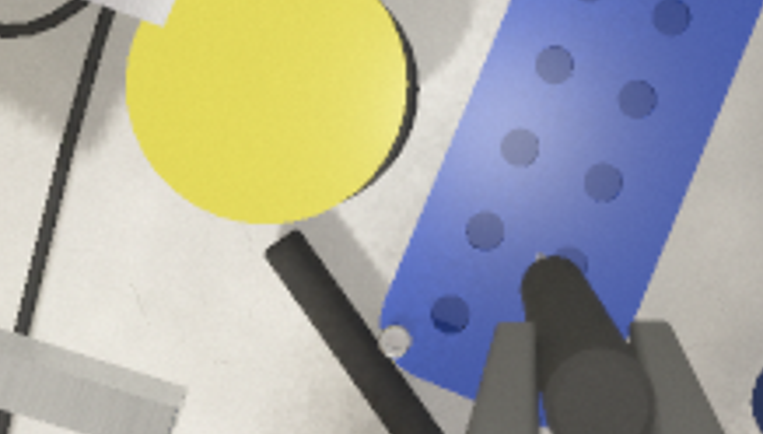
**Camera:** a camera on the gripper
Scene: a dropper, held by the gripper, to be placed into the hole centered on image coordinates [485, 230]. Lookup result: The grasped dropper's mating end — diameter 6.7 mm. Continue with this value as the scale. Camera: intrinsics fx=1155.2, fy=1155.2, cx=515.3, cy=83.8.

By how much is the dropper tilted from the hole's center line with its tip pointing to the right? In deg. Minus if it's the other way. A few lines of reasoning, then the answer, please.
Tip at (540, 255)
50 mm back along its center line: (554, 291)
If it were straight, that would be at (551, 290)
The difference has a component of 2.4 px to the right
At about 6.16 px/mm, that's 2.4 / 6.16 = 0.4 mm
Its tail end leans asin(0.4 / 50) = 0° that way
Answer: 0
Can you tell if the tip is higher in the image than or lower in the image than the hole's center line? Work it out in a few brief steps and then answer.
Tip at (540, 255), hole at (485, 230)
Gap along the axis ≈ 10.9 mm
Pushed straight in, it lands at (538, 249)
Its miss has a component of 18.9 px toward the bottom of the picture
Scale that way ≈ 4.68 px/mm
Offset = 18.9 / 4.68 = 4.0 mm
Answer: lower
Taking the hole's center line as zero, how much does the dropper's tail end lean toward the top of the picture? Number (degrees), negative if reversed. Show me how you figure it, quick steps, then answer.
Tip at (540, 255)
50 mm back along its center line: (554, 291)
If it were straight, that would be at (551, 290)
The difference has a component of 0.3 px toward the bottom of the picture
At about 6.2 px/mm, that's 0.3 / 6.2 = 0.0 mm
Its tail end leans asin(0.0 / 50) = 0° that way
Answer: 0
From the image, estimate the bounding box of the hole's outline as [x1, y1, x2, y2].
[465, 211, 504, 250]
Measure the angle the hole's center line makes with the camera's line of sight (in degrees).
5 degrees
